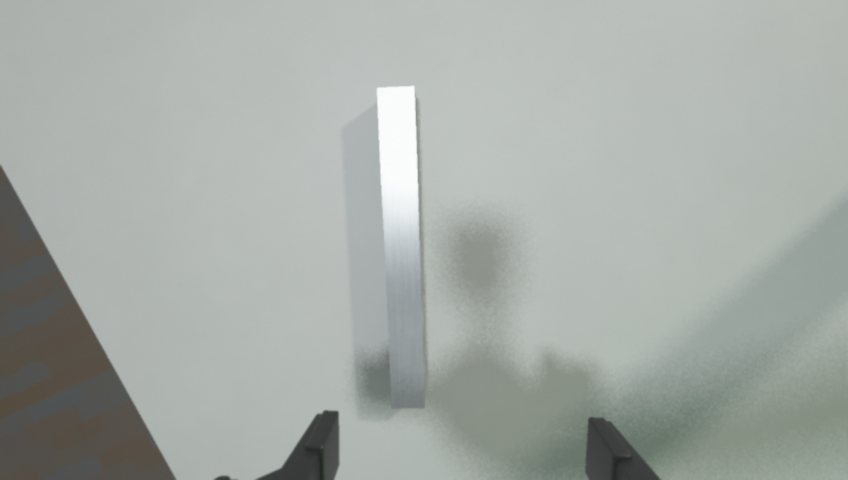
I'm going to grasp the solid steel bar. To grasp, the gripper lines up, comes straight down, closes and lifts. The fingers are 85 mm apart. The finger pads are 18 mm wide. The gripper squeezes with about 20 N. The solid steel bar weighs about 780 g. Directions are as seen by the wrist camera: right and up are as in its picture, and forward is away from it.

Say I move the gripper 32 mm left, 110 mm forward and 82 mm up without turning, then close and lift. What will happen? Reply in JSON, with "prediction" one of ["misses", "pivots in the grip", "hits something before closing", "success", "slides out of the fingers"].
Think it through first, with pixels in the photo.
Open fingertips: (322, 218) and (463, 220)
Their height above the table: 14 mm
Way in: clear.
The fingers overlap it by 12 mm from their tips.
Width at the pads: 21 mm
Once gripped, the pads press on it head-on.
Weight: about 780 g
Center of mass: (404, 251), 20 mm horizontally from the middle of where it's gripped
The pads can hold that.
Answer: {"prediction": "success"}
